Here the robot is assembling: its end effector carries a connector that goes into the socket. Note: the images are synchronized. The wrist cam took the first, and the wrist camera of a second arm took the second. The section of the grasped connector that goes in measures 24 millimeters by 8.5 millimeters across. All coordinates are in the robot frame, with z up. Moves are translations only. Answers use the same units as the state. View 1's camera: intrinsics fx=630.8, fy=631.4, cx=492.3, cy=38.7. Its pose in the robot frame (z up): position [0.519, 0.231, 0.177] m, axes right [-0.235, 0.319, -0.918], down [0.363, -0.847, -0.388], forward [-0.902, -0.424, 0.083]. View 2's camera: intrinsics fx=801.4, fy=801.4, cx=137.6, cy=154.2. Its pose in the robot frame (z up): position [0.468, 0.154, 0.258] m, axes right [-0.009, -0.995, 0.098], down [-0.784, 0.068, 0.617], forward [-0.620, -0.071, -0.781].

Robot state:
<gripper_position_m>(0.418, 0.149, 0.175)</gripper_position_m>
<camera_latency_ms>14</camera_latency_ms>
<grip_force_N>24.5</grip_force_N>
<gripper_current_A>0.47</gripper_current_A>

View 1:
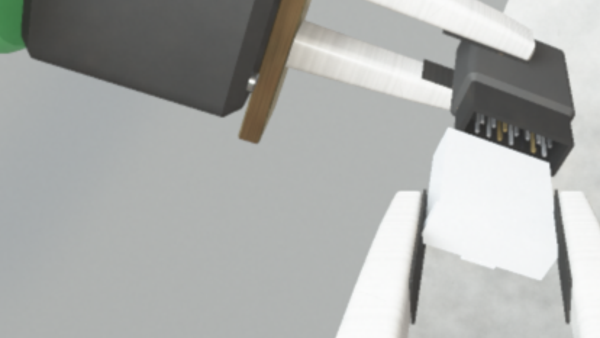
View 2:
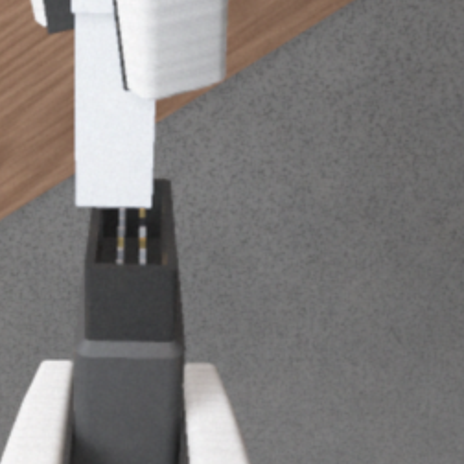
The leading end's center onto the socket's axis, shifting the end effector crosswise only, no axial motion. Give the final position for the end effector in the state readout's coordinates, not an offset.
(0.416, 0.146, 0.169)
